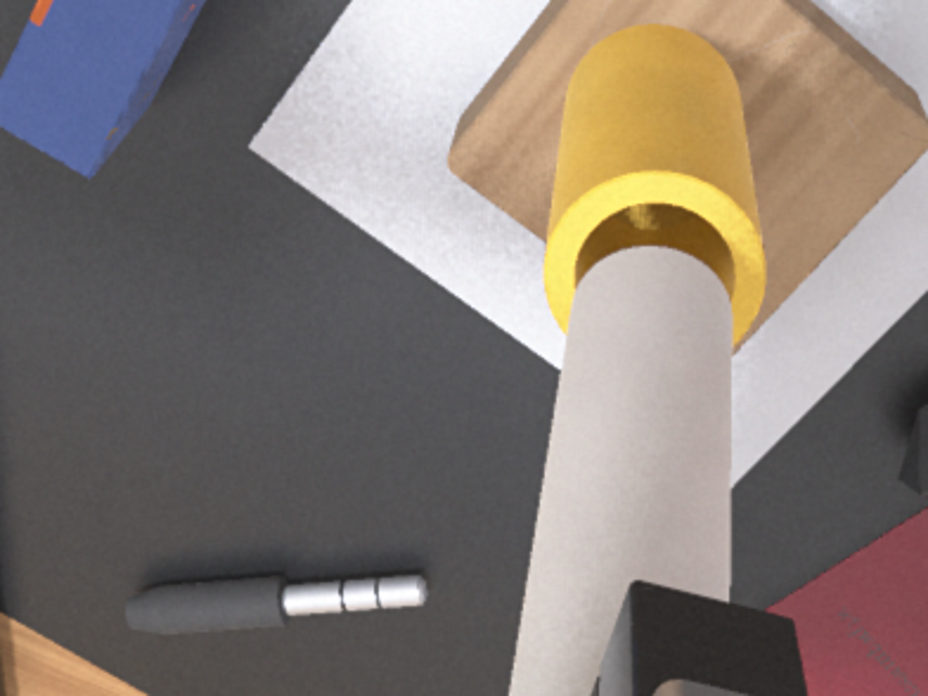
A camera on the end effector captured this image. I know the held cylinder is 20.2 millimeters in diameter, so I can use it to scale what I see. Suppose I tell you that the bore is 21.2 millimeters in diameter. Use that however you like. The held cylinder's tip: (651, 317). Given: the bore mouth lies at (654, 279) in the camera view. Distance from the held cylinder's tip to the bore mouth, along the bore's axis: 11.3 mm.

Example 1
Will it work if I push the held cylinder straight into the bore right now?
Not yet. Swing the held cylinder's rear end 2.7 degrees to the right and 5.9 degrees toward the viewer, pivoting on its tip. Then guide it straight in.

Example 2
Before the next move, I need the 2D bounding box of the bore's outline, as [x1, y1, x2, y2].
[573, 202, 735, 351]

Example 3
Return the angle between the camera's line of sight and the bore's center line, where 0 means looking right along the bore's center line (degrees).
24.1

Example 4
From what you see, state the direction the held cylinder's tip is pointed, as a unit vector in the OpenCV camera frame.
[0.05, -0.62, 0.79]

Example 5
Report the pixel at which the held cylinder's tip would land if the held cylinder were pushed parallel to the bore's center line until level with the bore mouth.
(651, 280)
